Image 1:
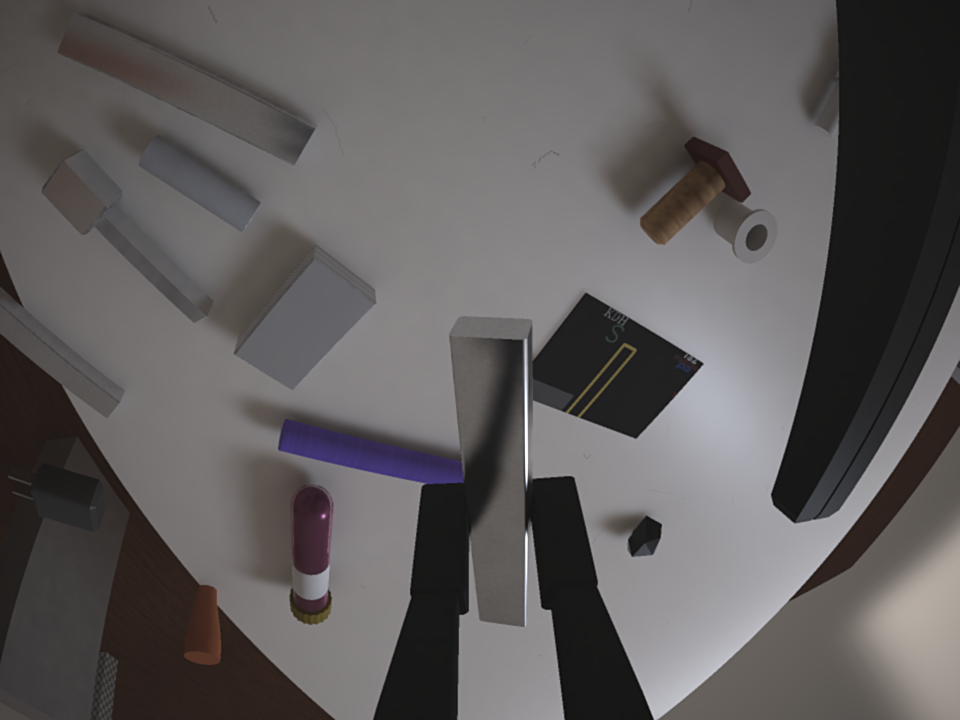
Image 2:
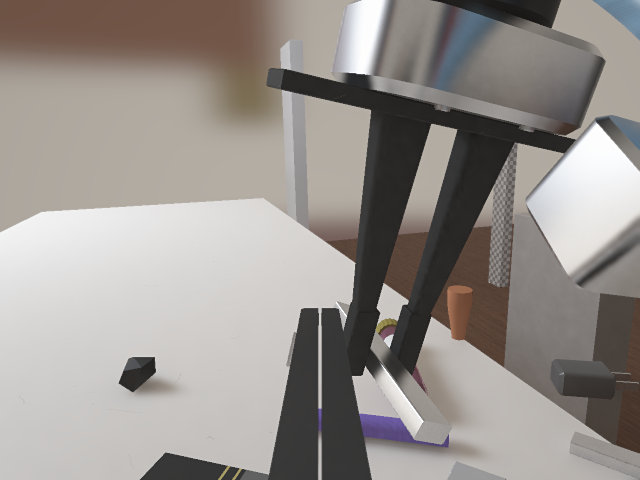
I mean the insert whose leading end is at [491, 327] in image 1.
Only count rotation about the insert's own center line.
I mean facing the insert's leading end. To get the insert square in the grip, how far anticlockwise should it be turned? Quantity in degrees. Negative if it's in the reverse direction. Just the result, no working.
13

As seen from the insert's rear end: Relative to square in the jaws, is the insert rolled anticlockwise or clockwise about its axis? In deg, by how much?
Anticlockwise, 13°
